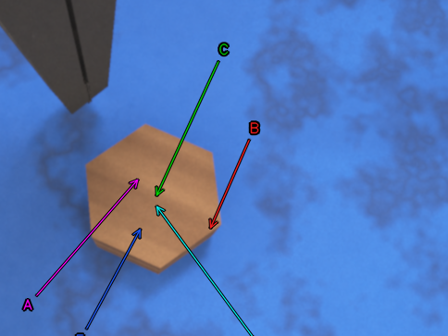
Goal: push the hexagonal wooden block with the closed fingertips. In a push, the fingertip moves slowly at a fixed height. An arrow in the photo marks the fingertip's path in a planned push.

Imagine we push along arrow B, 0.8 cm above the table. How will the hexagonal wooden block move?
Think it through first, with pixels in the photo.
The push goes from (249, 139) to (210, 227).
In the photo, it goes mostly down.
The center of mass is at (152, 201).
The push's line passes right of the center of mass.
Pushing down, right of the center of mass, turns it clockwise.
Answer: It slides, and turns clockwise by about 35° (seen from above).
